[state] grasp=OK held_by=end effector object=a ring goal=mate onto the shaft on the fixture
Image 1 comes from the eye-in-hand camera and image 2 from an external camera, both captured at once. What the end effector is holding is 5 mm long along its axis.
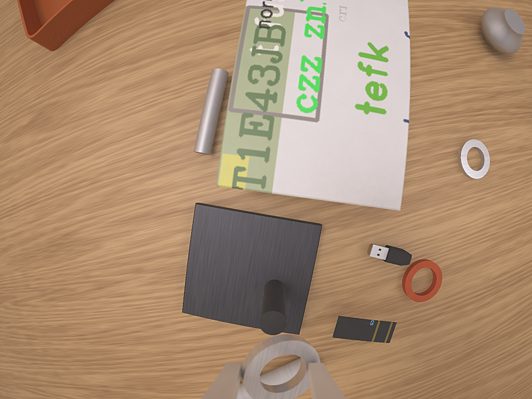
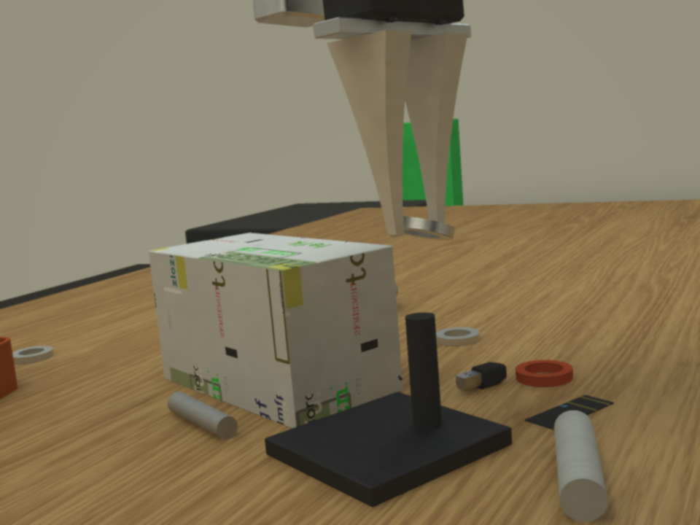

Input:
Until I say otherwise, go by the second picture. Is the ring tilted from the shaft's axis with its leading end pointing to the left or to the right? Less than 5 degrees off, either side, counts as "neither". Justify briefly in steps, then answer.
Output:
Leading end at (420, 234)
10 mm back along its center line: (424, 212)
If it were straight, that would be at (419, 211)
The difference has a component of 5.4 px to the right
At about 2.26 px/mm, that's 5.4 / 2.26 = 2.4 mm
Its tail end leans asin(2.4 / 10) = 14° that way, so its leading end points to the left
So: Left
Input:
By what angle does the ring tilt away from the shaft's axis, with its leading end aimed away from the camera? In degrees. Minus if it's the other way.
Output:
-15
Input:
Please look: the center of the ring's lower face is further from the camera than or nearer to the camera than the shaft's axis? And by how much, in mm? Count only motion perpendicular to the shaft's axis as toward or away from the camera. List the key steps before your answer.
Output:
The second picture: leading end at (420, 234), shaft at (419, 315)
The first picture: leading end at (278, 367), shaft at (272, 323)
Let g be the gap along the axis, d the offset away from the second picture's camera, and s the offset to the right in the second picture
s ≈ 2.9 mm
In the second picture it looks 36.2 mm out along the axis: 0.97 g + 0.24 d = 36.2
In the first picture it looks 3.1 mm across the axis (right is positive): 0.76 d + 0.65 s = 3.1
Solving: g = 36.9 mm, d = 1.6 mm
So: 1.6 mm further
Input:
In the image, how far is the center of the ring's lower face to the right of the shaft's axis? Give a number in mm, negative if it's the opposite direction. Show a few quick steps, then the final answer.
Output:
Leading end at (420, 234), shaft at (419, 315)
Gap along the axis ≈ 36.9 mm
Pushed straight on, it lands at (426, 314)
Its miss has a component of 6.4 px to the right
Scale that way ≈ 2.22 px/mm
Offset = 6.4 / 2.22 = 2.9 mm
So: 2.9
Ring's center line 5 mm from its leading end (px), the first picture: (283, 374)
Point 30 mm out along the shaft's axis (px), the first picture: (271, 355)
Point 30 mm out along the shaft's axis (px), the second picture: (415, 250)
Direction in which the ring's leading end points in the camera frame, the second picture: [-0.18, 0.98, -0.06]
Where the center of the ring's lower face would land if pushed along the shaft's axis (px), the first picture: (279, 325)
